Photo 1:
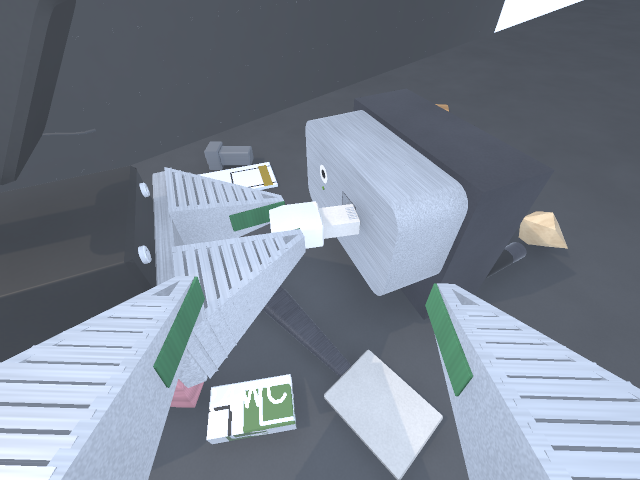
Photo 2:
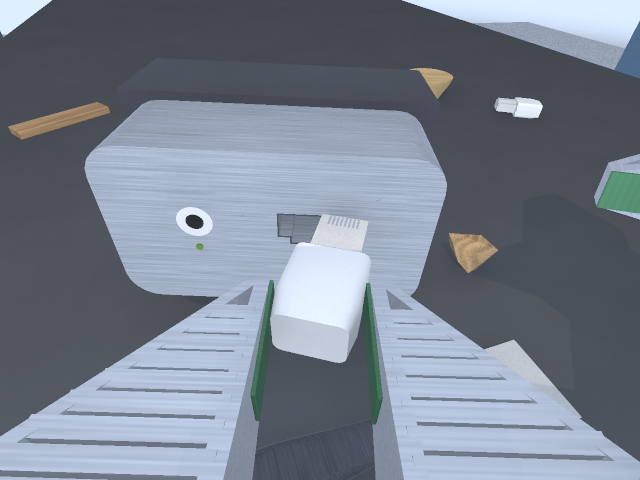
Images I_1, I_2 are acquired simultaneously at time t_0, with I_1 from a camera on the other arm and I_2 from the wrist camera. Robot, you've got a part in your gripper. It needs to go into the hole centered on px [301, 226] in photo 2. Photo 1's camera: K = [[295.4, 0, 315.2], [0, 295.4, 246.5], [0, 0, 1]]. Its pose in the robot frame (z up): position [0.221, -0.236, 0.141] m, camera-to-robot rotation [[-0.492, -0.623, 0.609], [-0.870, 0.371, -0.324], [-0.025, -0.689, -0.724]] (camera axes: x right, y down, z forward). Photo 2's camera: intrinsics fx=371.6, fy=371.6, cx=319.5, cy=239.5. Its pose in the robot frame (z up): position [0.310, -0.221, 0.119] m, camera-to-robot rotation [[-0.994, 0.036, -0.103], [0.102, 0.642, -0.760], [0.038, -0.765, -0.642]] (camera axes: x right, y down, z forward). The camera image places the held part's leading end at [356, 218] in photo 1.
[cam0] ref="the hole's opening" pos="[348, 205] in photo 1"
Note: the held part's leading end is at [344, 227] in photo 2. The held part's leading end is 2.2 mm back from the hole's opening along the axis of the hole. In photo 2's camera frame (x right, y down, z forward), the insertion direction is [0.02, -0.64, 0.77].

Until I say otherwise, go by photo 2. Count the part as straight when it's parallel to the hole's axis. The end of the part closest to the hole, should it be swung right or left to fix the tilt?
It should be swung left.
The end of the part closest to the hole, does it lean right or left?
It leans right.
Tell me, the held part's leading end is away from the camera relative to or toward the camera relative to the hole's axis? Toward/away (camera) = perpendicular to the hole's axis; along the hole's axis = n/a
toward
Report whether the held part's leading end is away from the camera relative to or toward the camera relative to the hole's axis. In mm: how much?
toward, 1.8 mm
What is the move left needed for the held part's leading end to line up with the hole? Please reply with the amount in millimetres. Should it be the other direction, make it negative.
+11.1
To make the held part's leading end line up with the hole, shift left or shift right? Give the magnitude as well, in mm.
left, 11.1 mm
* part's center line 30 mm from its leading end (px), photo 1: [283, 228]
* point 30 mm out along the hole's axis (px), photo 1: [284, 224]
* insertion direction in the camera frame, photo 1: [0.92, -0.29, 0.25]
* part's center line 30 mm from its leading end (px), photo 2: [315, 319]
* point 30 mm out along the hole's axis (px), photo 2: [292, 319]
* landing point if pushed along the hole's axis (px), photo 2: [344, 222]
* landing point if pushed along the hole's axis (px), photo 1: [360, 217]
